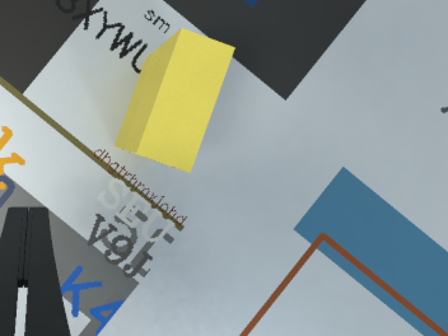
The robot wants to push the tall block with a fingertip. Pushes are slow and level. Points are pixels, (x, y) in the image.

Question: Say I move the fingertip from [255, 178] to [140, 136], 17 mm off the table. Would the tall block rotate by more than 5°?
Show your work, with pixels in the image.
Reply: In the image, it goes mostly left.
The center of mass is at [164, 105]. Projected to the push's height, it's at [155, 107].
The push's line passes below the center of mass.
Pushing left, below the center of mass, turns it clockwise.
Answer: Yes
